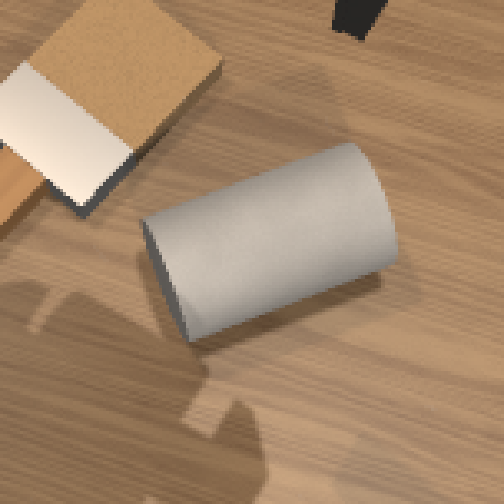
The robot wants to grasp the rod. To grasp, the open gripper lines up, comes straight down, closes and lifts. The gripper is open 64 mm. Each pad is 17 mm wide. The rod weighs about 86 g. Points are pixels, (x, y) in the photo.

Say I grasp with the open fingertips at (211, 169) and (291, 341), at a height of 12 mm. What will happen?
It's held firmly, and lifts cleanly.
